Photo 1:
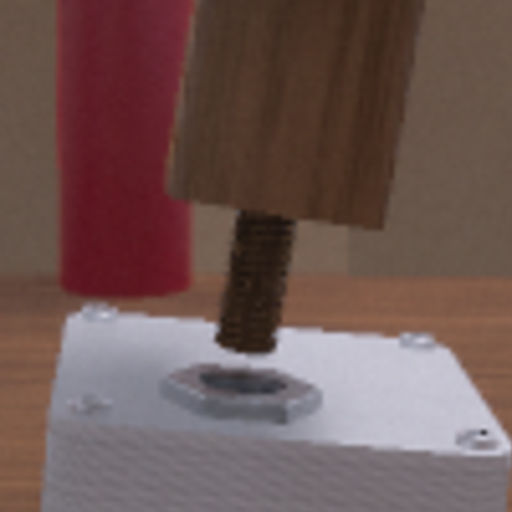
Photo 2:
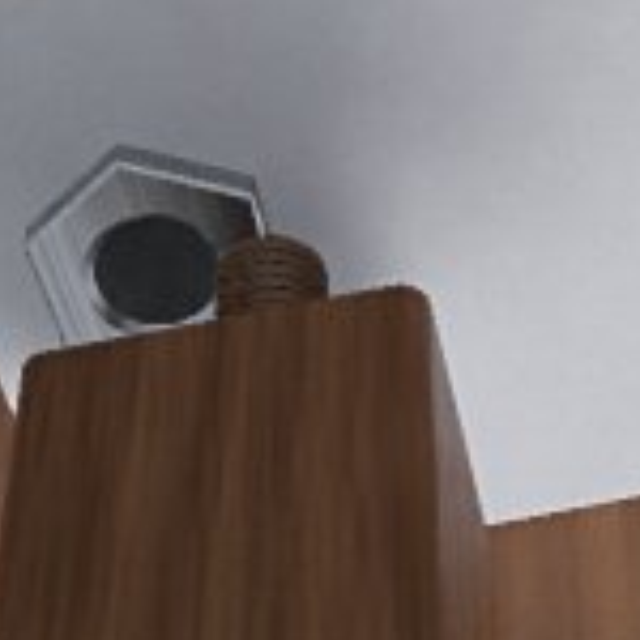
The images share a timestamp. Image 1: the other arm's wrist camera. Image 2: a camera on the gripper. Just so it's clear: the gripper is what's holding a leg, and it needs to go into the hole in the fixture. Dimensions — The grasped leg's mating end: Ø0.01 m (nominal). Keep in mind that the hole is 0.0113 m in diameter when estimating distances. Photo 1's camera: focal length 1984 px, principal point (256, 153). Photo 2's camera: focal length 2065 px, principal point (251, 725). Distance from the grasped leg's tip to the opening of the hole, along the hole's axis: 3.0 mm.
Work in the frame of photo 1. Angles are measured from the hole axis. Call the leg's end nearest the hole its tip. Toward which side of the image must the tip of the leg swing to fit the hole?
Right
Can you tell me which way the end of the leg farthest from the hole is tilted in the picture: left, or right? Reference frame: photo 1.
Right
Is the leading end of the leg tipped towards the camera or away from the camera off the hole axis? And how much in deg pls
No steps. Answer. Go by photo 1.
away, 2°
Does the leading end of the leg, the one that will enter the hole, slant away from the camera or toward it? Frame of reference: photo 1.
away
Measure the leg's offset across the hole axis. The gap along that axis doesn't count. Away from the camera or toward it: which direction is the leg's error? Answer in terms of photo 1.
Away from the camera.
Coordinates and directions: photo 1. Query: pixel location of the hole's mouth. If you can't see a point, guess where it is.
(242, 382)
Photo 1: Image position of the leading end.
(244, 346)
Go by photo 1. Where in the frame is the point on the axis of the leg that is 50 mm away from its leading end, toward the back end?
(300, 22)
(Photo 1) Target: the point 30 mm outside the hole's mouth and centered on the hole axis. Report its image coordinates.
(263, 180)
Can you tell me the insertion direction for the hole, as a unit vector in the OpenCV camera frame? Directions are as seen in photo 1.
[-0.10, 0.99, 0.12]
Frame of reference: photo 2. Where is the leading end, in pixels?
(272, 278)
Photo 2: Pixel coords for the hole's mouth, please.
(156, 278)
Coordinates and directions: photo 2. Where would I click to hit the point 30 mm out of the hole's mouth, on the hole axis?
(144, 500)
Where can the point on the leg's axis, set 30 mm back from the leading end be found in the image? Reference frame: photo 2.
(265, 526)
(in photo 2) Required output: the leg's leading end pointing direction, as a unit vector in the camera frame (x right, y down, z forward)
[0.02, -0.78, 0.63]
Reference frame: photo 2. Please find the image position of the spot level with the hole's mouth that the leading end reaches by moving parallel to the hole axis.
(272, 258)
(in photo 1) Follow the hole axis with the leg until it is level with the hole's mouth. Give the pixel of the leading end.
(242, 365)
